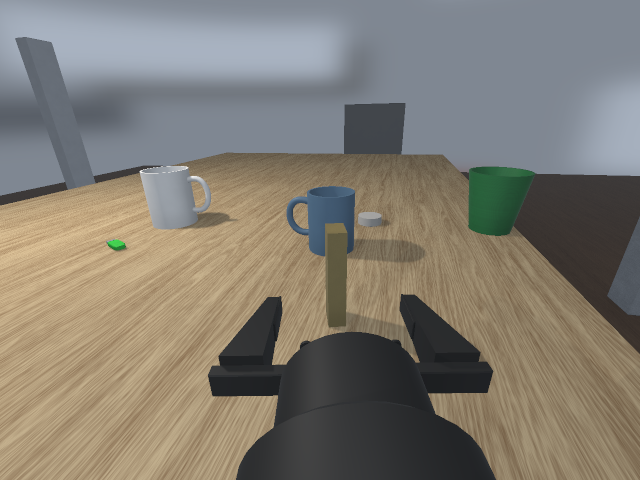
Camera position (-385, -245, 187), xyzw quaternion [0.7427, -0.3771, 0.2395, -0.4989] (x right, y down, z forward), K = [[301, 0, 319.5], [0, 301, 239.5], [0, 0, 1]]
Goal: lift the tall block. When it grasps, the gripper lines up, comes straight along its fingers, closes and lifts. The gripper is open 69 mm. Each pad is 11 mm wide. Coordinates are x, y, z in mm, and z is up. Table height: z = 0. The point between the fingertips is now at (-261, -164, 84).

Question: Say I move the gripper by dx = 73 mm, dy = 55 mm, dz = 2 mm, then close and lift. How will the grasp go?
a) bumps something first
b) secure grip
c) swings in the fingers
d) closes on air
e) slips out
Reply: b

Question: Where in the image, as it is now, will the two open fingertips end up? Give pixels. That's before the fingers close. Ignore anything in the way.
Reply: (294, 240) and (374, 238)

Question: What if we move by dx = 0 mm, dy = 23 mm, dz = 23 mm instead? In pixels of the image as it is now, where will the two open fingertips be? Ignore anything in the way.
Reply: (251, 259) and (367, 257)
